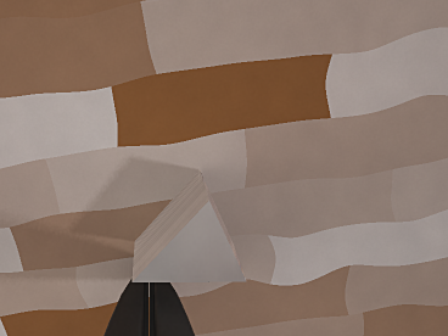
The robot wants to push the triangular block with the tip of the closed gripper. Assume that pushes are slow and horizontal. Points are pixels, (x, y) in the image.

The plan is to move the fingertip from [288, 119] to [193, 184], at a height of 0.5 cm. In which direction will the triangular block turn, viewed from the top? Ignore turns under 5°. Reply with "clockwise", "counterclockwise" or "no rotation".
counterclockwise

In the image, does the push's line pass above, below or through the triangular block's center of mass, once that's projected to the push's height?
Above it

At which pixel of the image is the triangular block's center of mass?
[191, 236]

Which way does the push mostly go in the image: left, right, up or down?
left
